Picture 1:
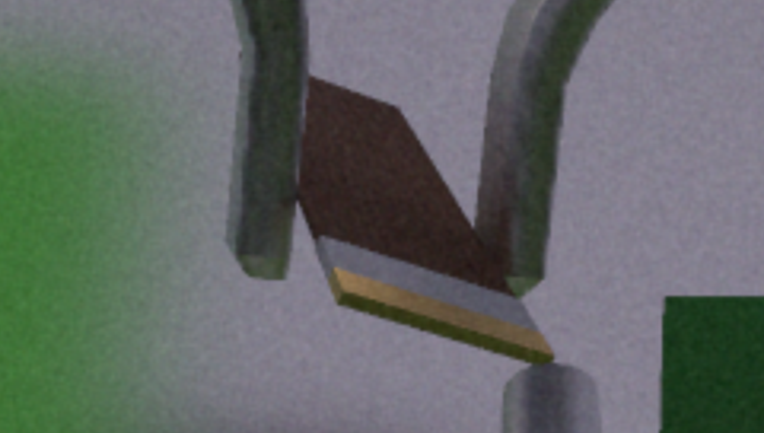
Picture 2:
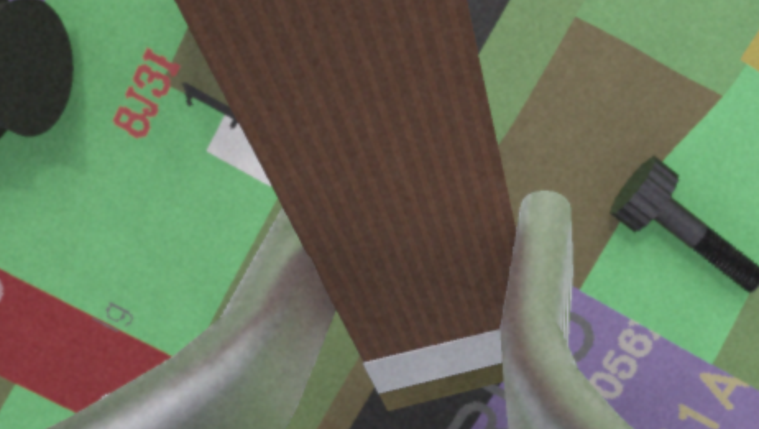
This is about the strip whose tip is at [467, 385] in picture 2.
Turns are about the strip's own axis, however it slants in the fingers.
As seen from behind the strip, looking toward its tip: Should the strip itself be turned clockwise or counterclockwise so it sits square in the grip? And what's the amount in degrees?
Clockwise, 15°
